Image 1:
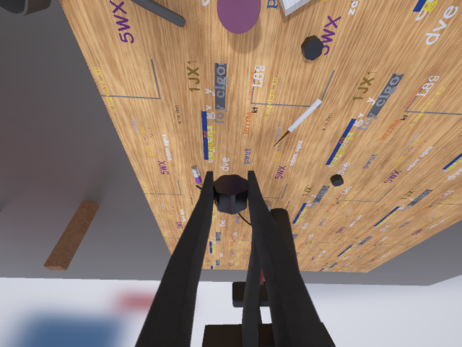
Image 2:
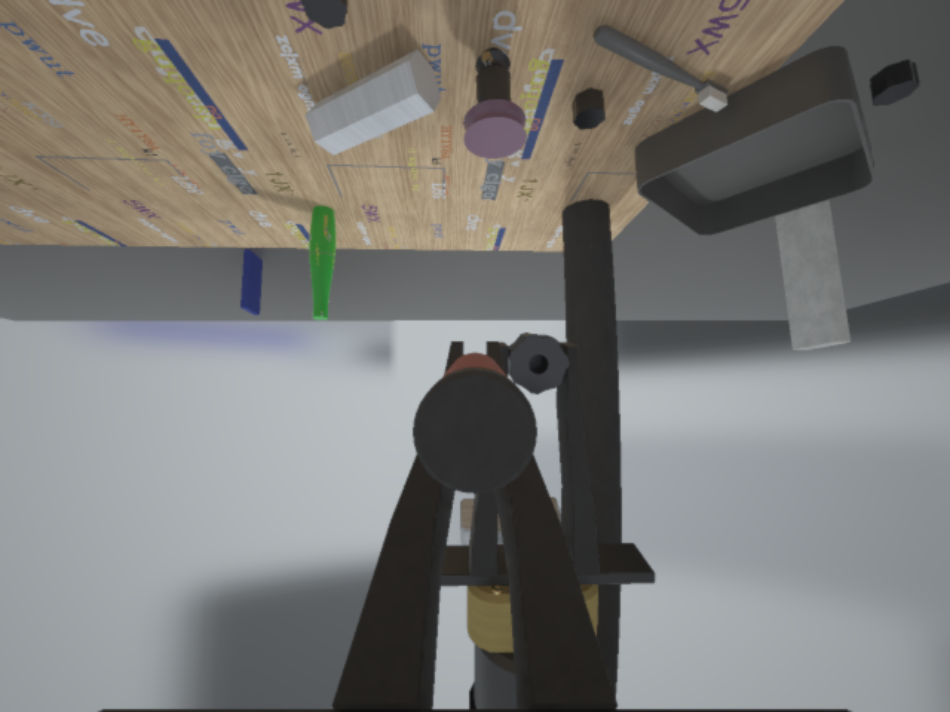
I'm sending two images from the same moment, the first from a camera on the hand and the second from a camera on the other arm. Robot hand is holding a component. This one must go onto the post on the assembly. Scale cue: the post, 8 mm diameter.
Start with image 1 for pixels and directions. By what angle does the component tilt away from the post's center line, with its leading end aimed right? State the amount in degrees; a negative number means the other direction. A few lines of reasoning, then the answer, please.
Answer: Leading end at (231, 202)
10 mm back along its center line: (230, 192)
If it were straight, that would be at (230, 192)
The difference has a component of 0.2 px right
At about 1.38 px/mm, that's 0.2 / 1.38 = 0.1 mm
Its tail end leans asin(0.1 / 10) = 1° that way, so its leading end points left
Answer: -1

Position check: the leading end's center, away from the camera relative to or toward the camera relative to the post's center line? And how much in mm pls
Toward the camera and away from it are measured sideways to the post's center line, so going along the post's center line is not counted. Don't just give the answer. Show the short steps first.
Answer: Leading end at (231, 202), post at (265, 203)
Gap along the axis ≈ 2.9 mm
Pushed straight on, it lands at (231, 205)
Its miss has a component of 3.7 px toward the camera
Scale that way ≈ 0.95 px/mm
Offset = 3.7 / 0.95 = 3.9 mm
Answer: toward, 3.9 mm
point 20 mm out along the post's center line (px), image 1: (267, 183)
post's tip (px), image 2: (474, 362)
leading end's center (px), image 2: (538, 364)
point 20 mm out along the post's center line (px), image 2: (474, 359)
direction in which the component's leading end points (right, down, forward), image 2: [0.02, 0.12, -0.99]
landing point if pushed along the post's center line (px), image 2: (539, 364)

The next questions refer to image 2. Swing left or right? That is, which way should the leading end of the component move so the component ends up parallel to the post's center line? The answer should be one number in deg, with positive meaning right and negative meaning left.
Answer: -1
